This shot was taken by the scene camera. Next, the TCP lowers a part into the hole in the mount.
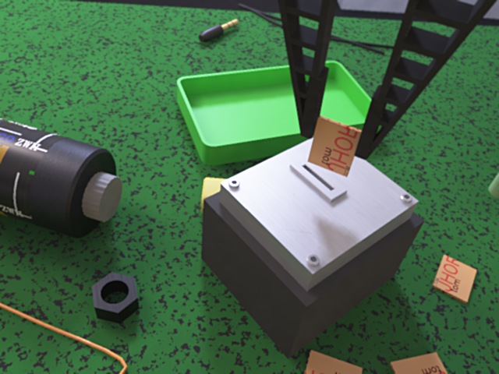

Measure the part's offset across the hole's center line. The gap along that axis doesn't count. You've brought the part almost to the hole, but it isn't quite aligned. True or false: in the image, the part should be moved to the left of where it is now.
True
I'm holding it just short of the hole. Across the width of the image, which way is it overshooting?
To the right.
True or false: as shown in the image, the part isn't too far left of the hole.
True
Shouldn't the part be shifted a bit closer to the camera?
No
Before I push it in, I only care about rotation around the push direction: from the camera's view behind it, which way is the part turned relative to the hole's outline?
Counterclockwise
